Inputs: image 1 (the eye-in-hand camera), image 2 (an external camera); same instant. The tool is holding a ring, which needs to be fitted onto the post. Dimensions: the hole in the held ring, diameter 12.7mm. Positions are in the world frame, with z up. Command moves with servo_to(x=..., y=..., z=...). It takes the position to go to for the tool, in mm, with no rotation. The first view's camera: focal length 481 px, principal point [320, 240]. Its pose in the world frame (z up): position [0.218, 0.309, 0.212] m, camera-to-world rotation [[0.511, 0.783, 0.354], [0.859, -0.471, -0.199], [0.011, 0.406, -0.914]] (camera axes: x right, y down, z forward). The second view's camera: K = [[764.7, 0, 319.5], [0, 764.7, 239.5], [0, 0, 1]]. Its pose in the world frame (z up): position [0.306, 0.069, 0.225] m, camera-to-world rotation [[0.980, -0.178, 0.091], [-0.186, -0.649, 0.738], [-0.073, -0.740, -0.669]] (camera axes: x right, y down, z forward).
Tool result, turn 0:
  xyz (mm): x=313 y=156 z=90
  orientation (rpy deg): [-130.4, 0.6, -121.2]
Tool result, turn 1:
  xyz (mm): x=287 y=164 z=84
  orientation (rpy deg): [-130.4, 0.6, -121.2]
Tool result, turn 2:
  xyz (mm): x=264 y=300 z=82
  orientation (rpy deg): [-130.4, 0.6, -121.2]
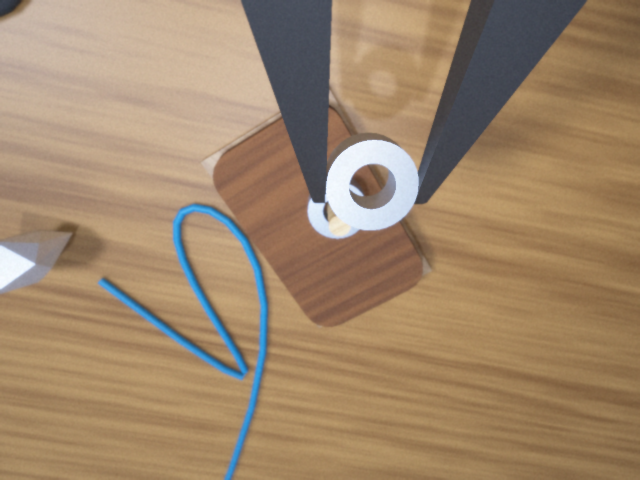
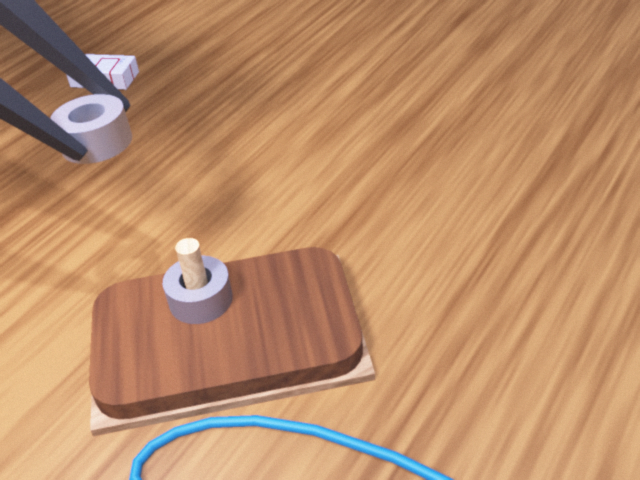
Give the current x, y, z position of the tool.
x=264 y=300 z=82
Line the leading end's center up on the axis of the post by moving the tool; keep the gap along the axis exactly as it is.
servo_to(x=287, y=279, z=82)
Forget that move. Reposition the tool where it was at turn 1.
servo_to(x=287, y=164, z=84)
